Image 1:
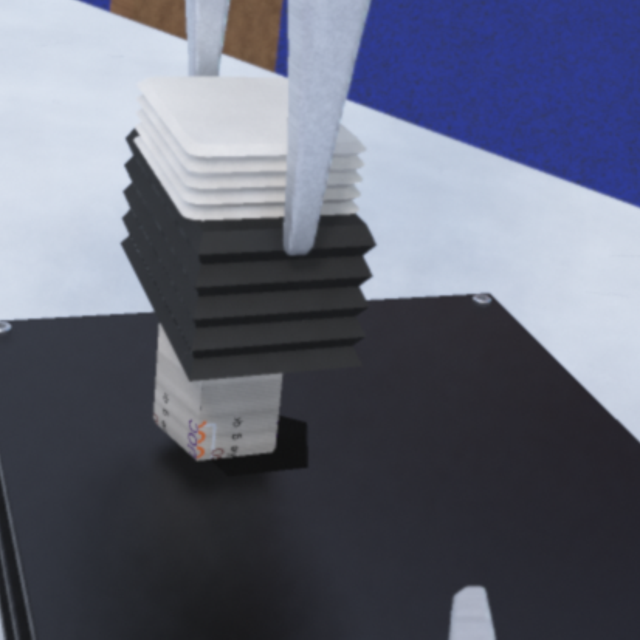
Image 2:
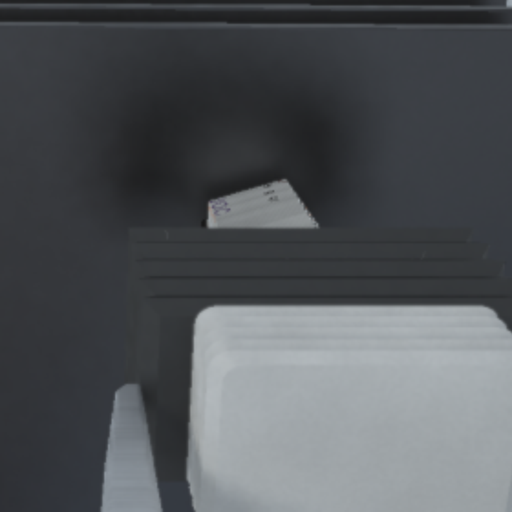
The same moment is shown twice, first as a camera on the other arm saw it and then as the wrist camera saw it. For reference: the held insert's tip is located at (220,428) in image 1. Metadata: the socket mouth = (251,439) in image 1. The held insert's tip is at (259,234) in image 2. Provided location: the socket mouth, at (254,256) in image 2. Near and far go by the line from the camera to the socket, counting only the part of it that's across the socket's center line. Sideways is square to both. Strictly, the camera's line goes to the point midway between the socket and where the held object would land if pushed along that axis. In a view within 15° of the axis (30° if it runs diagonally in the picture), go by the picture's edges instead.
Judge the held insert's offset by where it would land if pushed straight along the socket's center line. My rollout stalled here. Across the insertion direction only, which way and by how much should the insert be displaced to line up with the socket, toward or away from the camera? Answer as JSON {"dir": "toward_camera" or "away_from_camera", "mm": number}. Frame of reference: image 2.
{"dir": "away_from_camera", "mm": 6}
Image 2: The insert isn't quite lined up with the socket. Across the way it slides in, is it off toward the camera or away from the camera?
toward
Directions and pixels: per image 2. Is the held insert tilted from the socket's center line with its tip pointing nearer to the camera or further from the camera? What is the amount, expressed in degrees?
0 deg
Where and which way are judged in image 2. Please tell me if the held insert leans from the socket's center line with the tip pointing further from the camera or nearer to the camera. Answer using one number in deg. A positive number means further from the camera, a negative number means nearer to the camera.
0
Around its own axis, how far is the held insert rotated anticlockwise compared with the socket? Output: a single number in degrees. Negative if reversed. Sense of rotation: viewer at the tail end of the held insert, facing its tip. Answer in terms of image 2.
0
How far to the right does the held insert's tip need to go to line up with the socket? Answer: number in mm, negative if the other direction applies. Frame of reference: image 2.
-3
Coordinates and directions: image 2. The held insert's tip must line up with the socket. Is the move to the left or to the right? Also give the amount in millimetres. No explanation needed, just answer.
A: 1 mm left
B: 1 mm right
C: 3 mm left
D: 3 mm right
C
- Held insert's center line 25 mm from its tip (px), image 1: (229,314)
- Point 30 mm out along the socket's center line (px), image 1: (267,307)
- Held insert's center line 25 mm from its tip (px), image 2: (289,299)
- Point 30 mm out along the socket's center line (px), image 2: (285,339)
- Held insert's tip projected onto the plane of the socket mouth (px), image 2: (255,226)
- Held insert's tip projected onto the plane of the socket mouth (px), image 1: (219,443)
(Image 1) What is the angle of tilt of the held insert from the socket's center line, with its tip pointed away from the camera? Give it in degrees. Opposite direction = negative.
-1
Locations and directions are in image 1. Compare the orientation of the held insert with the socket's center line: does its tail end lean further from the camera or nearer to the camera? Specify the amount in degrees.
1 deg further
